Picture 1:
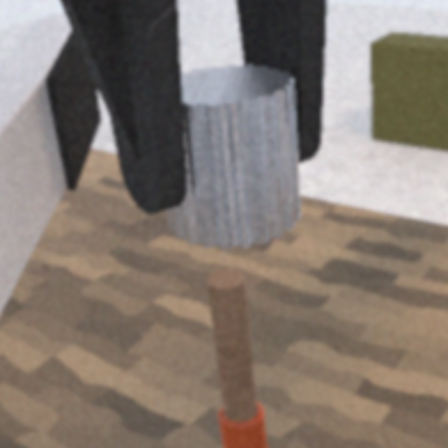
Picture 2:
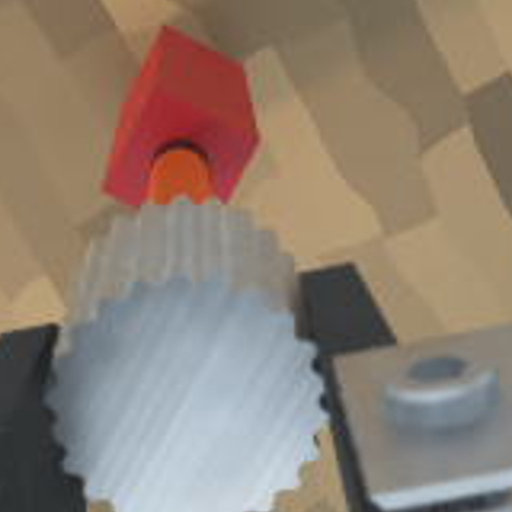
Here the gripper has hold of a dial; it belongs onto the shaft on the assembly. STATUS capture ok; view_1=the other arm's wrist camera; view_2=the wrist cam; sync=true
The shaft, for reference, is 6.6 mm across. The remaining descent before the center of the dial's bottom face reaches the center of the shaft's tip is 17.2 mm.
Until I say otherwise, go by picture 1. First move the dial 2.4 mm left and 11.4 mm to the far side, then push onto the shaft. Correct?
Yes. It's already straight, so go ahead.
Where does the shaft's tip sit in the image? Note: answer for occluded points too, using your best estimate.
[225, 278]
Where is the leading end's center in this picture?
[234, 217]
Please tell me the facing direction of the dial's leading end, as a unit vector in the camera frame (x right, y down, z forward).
[0.06, 0.96, 0.28]
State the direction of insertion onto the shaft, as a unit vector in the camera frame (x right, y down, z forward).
[0.06, 0.96, 0.28]
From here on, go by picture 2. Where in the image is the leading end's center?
[187, 309]
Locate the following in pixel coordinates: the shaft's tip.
[173, 360]
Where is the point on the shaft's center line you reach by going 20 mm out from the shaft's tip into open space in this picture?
[169, 448]
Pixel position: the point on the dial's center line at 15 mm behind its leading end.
[187, 378]
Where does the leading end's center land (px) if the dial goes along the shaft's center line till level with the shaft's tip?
[188, 248]
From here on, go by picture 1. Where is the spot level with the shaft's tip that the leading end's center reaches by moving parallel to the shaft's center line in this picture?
[243, 313]
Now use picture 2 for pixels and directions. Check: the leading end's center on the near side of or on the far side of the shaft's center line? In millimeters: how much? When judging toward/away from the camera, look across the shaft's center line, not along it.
Near side, 11.6 mm
